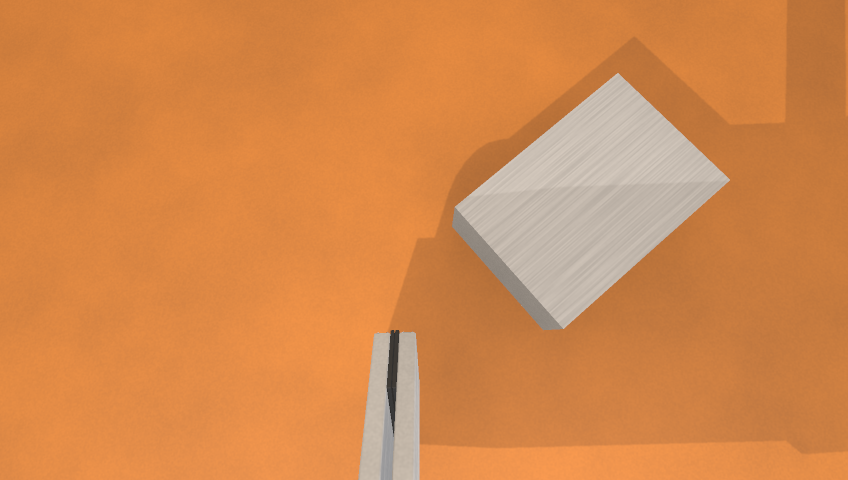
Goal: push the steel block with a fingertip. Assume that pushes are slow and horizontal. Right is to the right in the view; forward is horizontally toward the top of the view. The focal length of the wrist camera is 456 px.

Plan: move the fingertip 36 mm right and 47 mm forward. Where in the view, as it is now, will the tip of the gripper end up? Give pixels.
(528, 188)

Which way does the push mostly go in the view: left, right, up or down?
up

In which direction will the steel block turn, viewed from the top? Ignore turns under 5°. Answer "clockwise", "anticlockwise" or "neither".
clockwise

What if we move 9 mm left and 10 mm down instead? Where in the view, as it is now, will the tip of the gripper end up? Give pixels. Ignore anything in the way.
(369, 356)
